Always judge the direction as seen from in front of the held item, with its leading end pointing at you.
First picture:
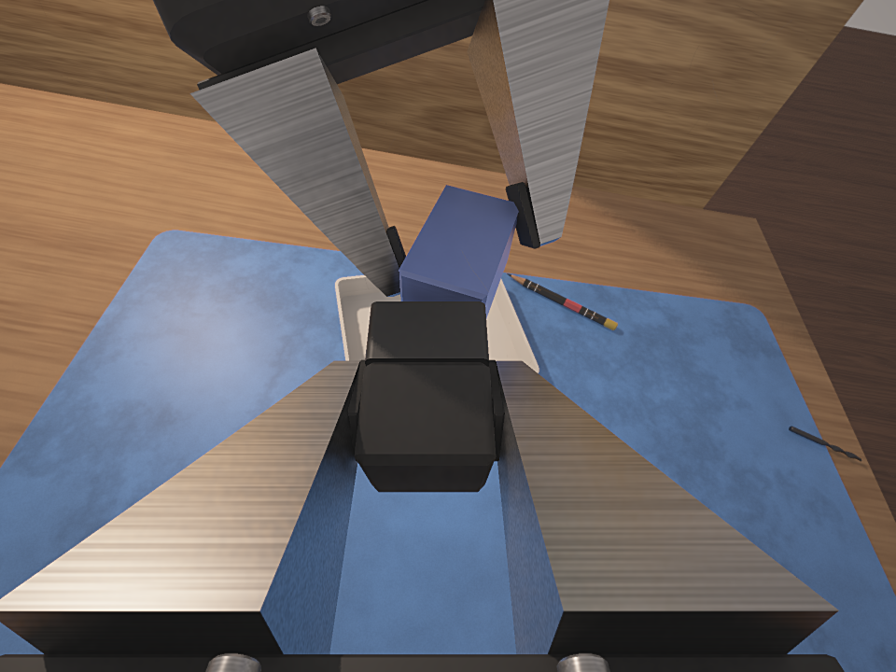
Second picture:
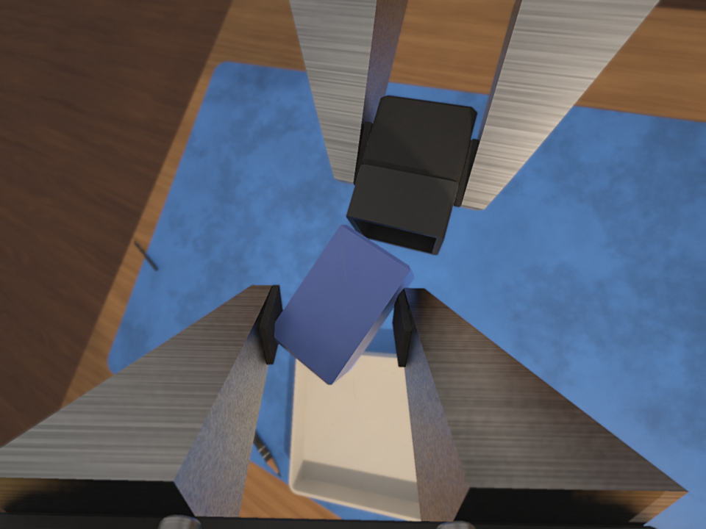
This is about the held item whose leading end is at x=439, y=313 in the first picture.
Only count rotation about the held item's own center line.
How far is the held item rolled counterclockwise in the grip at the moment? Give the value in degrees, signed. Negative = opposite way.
-17.0
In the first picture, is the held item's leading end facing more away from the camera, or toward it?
toward
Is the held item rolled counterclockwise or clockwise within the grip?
clockwise
